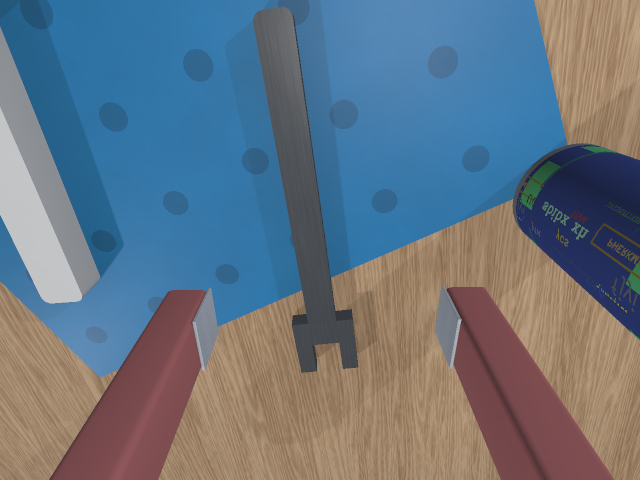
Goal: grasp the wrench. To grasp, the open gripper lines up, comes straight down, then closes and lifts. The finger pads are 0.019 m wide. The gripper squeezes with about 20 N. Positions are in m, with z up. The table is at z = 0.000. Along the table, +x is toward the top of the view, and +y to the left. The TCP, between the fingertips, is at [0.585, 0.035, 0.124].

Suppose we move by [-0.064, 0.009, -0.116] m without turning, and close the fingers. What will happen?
It's held firmly, and lifts cleanly.

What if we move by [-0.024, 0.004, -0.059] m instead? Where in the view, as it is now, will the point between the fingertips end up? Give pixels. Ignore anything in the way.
[317, 277]

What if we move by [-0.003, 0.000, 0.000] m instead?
[326, 316]

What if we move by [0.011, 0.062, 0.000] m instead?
[136, 280]

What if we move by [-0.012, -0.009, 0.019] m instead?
[355, 380]

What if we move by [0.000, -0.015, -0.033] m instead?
[361, 262]

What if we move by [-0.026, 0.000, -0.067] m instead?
[325, 272]

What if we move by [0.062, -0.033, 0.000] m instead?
[451, 118]
